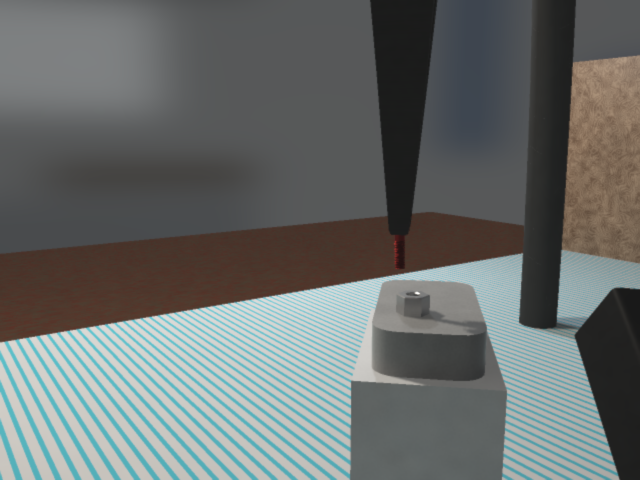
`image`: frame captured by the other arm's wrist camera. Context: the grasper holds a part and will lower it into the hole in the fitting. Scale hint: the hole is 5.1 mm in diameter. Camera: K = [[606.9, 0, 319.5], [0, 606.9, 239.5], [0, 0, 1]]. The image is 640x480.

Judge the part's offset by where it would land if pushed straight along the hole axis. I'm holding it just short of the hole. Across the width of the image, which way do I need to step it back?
To the right.
